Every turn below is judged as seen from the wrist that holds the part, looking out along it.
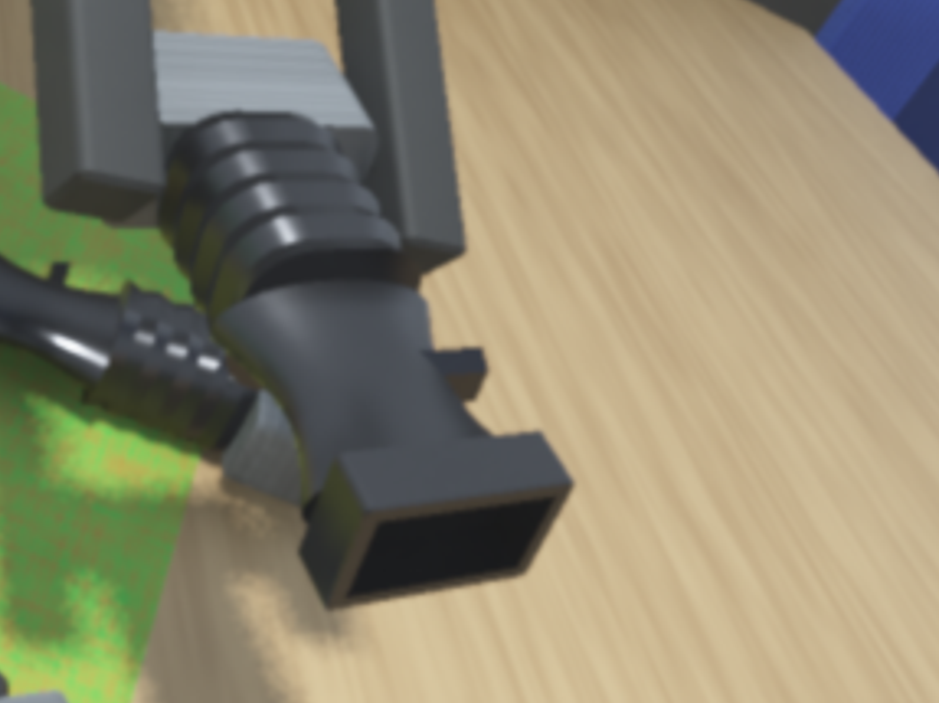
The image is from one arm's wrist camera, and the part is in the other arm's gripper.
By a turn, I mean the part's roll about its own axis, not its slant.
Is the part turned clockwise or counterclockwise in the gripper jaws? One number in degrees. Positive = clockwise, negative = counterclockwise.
+13

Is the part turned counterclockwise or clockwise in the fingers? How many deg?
13 deg clockwise
